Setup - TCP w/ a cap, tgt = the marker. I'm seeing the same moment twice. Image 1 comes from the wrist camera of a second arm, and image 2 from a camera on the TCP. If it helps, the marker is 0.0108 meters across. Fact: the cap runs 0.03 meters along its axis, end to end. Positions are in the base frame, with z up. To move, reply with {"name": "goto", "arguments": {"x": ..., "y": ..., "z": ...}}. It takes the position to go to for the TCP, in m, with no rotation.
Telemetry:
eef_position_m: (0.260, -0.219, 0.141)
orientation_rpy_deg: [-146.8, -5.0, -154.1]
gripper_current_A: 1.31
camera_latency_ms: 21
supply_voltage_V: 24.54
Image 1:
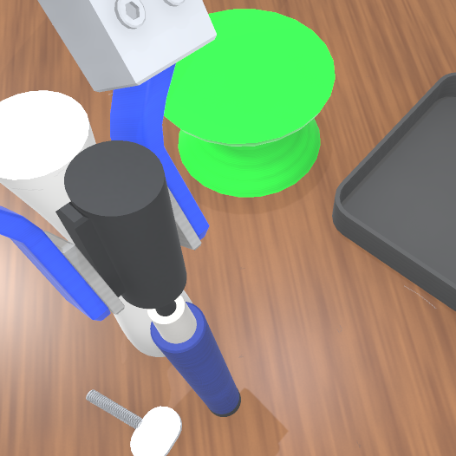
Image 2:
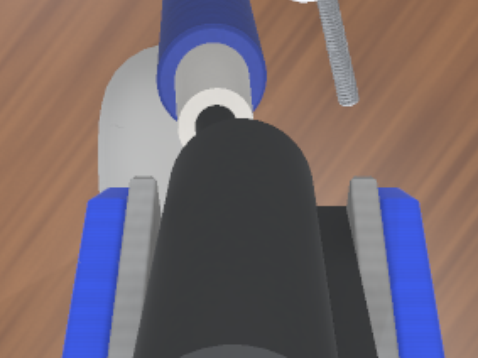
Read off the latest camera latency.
21 ms

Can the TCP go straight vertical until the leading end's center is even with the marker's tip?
{"name": "goto", "arguments": {"x": 0.260, "y": -0.219, "z": 0.122}}

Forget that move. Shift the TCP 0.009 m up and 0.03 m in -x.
{"name": "goto", "arguments": {"x": 0.230, "y": -0.219, "z": 0.150}}
